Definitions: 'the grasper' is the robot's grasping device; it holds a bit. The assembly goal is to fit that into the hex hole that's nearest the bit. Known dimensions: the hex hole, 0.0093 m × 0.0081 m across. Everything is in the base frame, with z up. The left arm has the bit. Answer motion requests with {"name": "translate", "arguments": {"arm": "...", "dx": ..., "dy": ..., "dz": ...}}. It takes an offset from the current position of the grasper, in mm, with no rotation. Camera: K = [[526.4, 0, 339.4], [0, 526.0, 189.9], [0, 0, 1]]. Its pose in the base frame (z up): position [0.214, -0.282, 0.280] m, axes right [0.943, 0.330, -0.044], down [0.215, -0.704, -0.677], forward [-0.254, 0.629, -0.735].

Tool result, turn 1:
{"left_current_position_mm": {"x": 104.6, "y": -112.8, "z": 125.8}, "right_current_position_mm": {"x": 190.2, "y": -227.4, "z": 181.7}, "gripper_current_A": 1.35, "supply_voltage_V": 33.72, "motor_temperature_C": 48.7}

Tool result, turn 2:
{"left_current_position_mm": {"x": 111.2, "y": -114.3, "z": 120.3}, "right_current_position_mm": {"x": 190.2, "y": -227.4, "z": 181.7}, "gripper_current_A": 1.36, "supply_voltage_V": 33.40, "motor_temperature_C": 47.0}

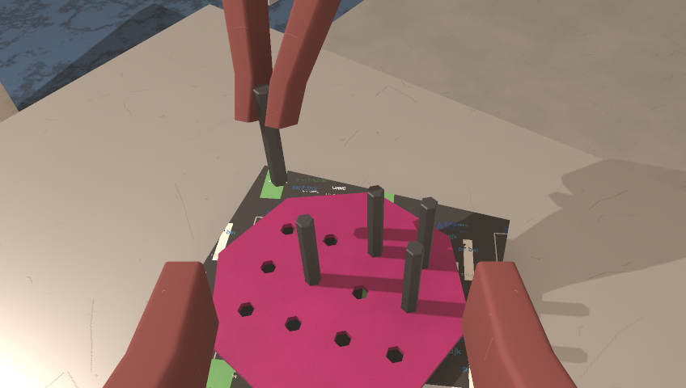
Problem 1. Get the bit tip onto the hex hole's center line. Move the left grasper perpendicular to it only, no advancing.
{"name": "translate", "arguments": {"arm": "left", "dx": -0.2, "dy": 0.0, "dz": 0.0}}
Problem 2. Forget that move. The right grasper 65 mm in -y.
{"name": "translate", "arguments": {"arm": "right", "dx": 0.0, "dy": -65.0, "dz": 0.0}}
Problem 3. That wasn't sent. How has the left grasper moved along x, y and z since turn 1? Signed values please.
{"x": 6.6, "y": -1.5, "z": -5.5}
